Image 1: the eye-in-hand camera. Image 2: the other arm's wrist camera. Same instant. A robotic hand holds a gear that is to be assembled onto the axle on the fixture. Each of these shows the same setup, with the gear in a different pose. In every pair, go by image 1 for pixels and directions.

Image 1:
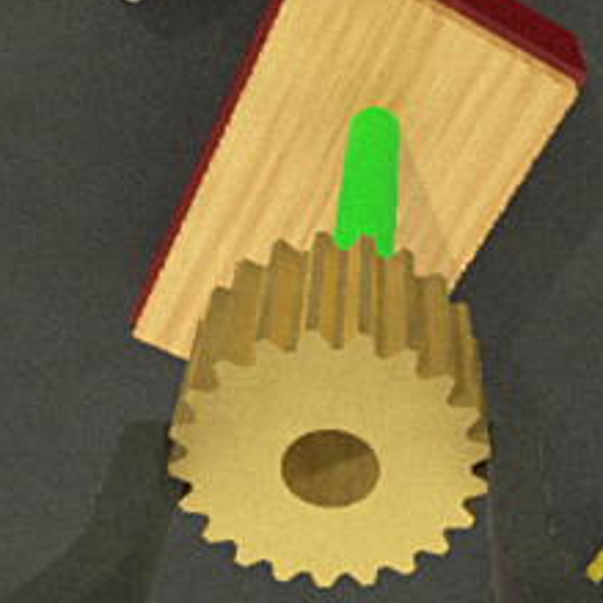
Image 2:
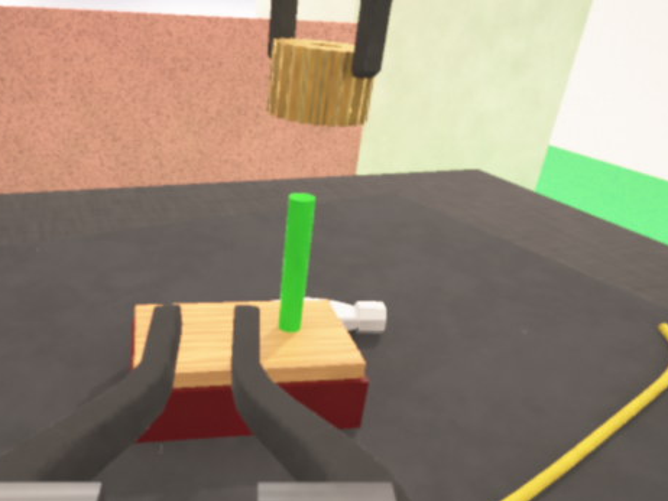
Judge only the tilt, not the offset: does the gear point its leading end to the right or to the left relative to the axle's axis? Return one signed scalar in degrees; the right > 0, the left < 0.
-2

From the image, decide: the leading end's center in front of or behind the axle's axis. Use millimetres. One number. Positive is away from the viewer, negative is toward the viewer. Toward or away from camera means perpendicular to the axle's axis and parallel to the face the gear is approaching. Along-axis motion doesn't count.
-3.6

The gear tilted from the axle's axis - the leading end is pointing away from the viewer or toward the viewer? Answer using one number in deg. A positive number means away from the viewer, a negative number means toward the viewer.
+1
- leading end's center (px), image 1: [337, 361]

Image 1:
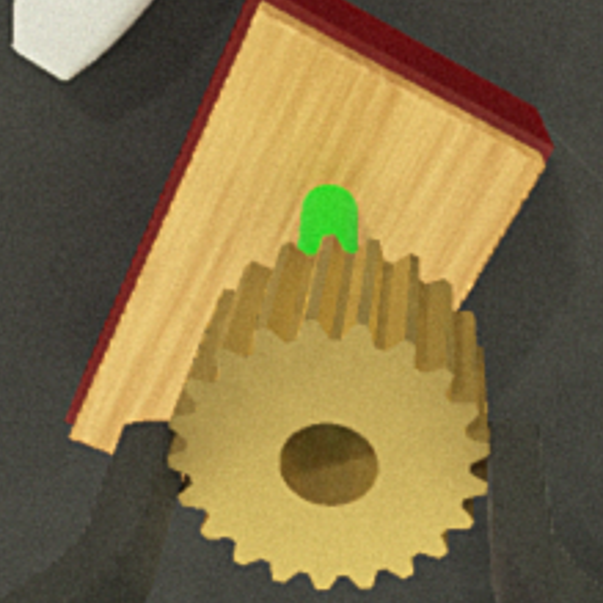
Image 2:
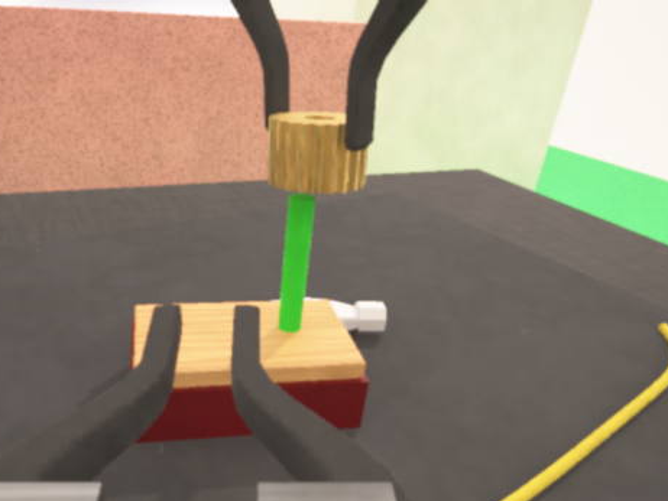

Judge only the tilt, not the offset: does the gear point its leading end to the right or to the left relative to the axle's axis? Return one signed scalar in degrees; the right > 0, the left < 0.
+4

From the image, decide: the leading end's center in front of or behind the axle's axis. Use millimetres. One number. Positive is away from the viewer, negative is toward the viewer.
-3.0
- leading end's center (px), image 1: [344, 367]

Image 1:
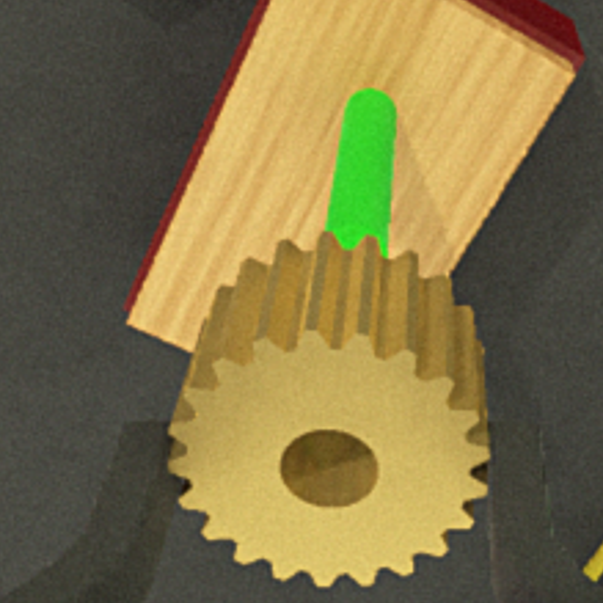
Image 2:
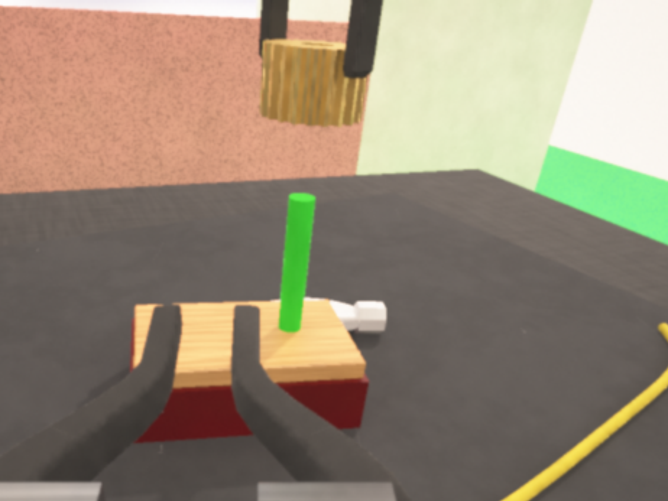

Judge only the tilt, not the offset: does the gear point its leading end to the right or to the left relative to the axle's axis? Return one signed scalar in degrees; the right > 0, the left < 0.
0

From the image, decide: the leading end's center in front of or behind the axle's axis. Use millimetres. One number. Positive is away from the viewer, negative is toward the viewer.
0.0

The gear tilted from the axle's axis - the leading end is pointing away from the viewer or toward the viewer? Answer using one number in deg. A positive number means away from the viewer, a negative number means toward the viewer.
0
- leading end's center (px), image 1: [341, 361]

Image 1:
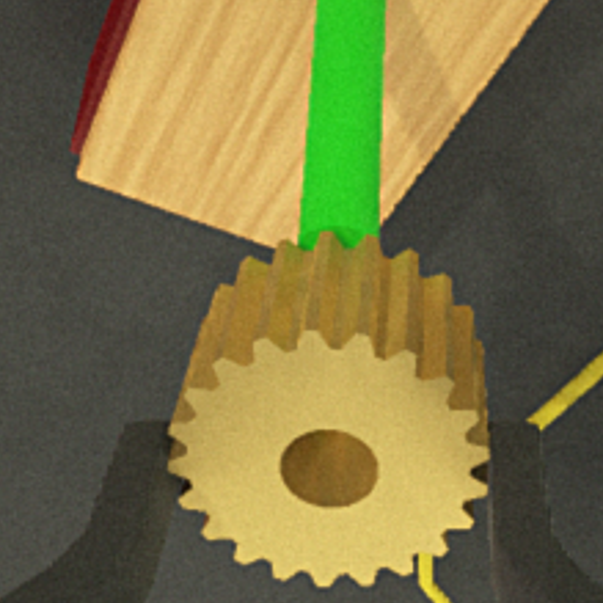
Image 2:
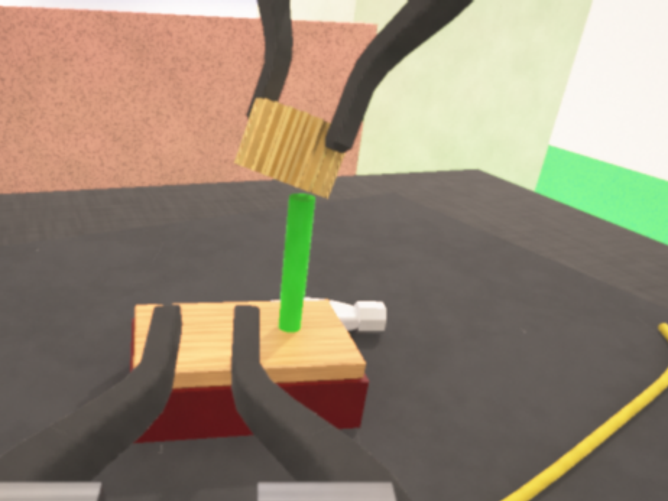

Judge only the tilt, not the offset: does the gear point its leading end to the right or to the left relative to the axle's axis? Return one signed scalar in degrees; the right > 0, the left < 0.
+2

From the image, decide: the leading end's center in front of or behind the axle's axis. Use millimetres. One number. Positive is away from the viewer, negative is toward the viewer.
+9.6

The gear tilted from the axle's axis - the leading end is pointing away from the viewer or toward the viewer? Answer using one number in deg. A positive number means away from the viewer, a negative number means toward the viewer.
+22
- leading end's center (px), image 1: [341, 361]

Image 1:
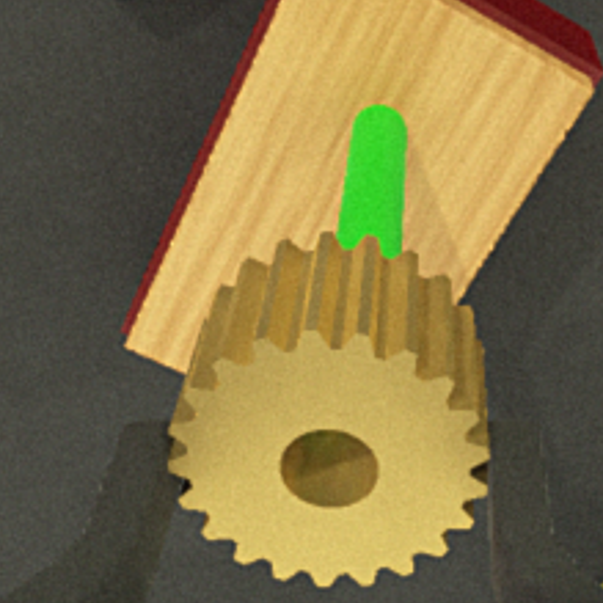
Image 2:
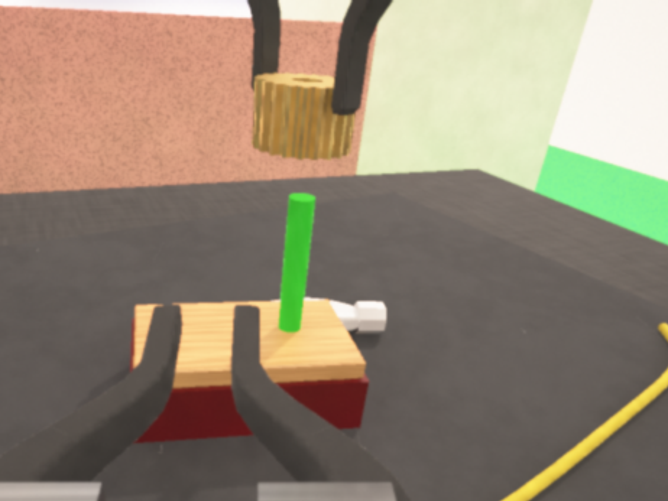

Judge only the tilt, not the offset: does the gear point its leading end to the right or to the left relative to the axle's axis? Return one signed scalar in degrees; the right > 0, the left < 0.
0

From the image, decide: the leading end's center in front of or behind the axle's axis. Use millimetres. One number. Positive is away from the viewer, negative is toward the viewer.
+1.1

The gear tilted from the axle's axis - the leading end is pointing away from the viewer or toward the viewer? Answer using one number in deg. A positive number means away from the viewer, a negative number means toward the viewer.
0
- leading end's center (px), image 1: [341, 361]
